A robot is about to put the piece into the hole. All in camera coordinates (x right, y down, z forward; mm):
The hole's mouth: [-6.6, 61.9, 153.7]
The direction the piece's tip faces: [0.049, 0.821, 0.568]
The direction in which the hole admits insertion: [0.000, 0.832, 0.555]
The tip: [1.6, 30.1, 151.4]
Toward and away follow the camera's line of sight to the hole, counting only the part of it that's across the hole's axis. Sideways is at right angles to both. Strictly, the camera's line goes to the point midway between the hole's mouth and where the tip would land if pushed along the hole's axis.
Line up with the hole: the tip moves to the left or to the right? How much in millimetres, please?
8.6 mm left
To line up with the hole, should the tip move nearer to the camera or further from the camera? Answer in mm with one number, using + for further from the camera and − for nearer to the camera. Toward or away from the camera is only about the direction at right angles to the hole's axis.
-15.6
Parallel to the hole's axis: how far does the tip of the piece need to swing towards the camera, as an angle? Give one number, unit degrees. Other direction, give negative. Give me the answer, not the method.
1
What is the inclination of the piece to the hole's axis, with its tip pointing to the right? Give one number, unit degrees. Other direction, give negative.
3
